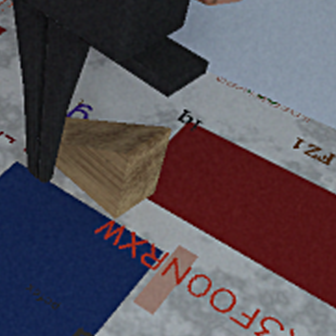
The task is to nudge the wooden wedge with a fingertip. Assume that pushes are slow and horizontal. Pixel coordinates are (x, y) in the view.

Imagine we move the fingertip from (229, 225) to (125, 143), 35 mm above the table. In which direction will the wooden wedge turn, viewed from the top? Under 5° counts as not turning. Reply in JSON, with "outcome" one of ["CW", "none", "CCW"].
{"outcome": "none"}
